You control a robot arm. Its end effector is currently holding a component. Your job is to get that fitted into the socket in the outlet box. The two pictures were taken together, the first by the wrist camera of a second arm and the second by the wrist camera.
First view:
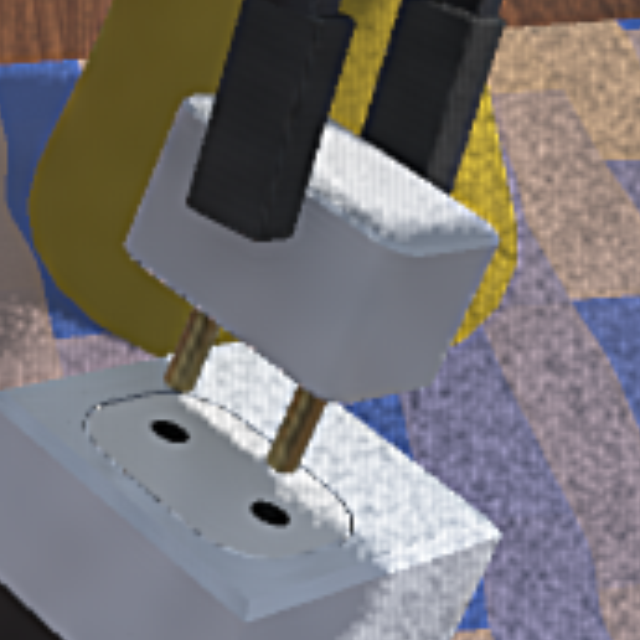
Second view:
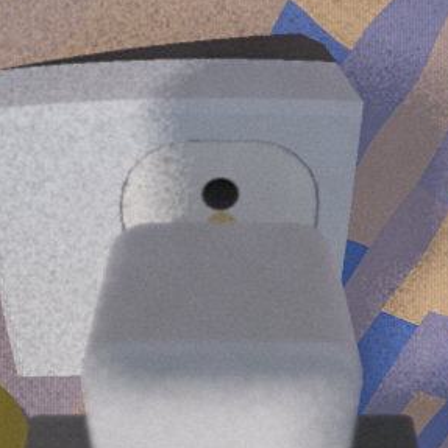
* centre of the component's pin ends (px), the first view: (227, 426)
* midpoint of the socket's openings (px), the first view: (219, 471)
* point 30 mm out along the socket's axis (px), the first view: (299, 277)
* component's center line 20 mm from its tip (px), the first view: (285, 295)
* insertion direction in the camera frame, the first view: [-0.32, 0.86, 0.40]
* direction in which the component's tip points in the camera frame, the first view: [-0.34, 0.86, 0.37]
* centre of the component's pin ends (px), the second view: (221, 281)
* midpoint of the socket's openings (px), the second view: (219, 250)
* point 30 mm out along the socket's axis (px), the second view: (229, 383)
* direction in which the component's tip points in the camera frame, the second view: [0.00, -0.69, 0.72]
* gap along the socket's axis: 0.0064 m
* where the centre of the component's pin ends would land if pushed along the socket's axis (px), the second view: (219, 258)
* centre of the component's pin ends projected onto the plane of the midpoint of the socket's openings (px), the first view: (211, 465)

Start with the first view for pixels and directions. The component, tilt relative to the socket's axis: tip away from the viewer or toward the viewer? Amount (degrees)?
2 deg toward

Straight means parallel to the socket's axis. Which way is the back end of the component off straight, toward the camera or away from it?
Away from the camera, by 2°.

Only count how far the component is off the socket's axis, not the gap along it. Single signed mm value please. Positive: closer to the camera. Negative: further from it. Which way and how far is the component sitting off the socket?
-0.7

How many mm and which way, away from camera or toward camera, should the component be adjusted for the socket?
0.7 mm toward the camera.

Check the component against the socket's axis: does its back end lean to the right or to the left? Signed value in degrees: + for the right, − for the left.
1

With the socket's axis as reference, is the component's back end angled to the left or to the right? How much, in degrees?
1 deg right
